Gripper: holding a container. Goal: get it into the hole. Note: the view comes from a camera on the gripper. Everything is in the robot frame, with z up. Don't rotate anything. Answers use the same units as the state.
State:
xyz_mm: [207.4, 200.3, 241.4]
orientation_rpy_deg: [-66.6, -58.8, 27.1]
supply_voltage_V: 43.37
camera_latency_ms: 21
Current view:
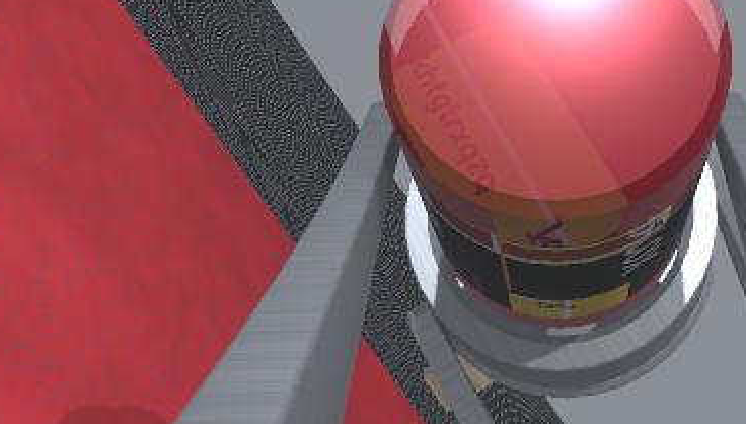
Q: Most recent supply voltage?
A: 43.37 V
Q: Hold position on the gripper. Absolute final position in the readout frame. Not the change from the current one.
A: [207.4, 200.3, 241.4]
